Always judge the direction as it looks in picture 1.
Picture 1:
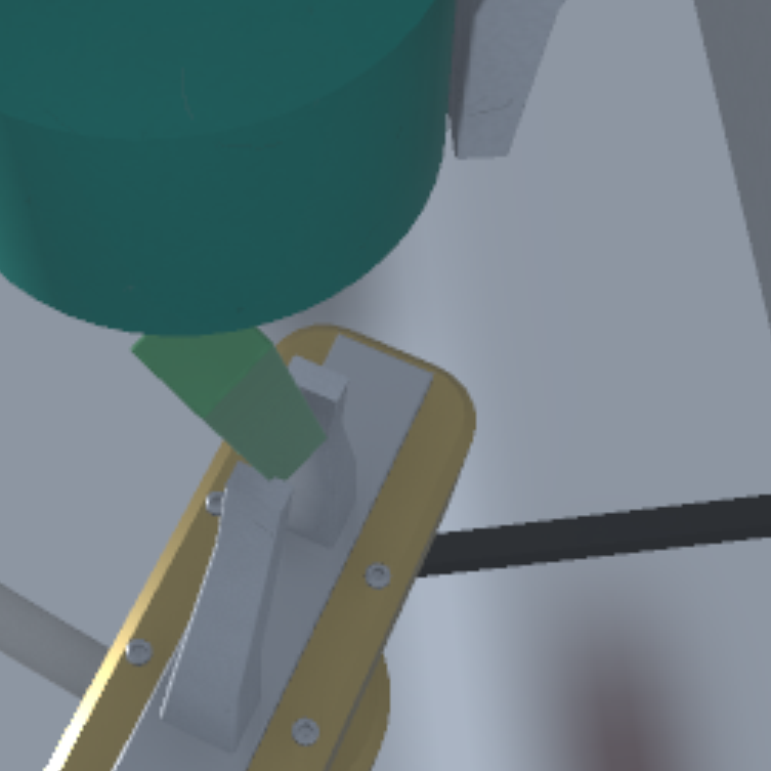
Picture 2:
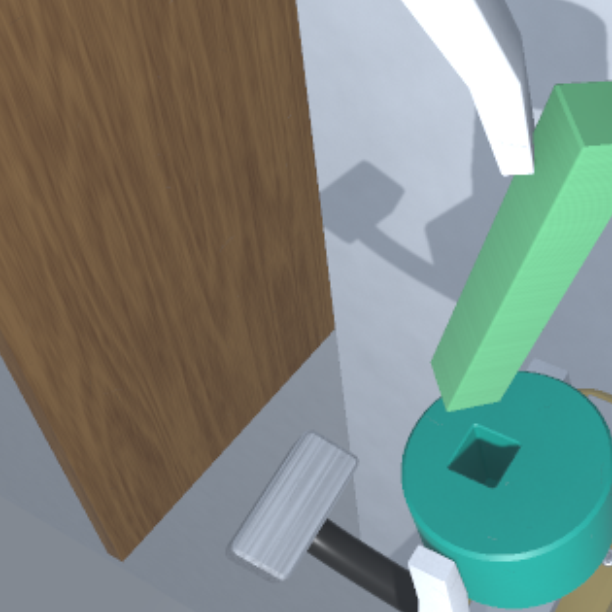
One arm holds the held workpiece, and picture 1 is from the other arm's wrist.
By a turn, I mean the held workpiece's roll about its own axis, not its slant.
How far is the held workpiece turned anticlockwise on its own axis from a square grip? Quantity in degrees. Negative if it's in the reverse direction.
-20
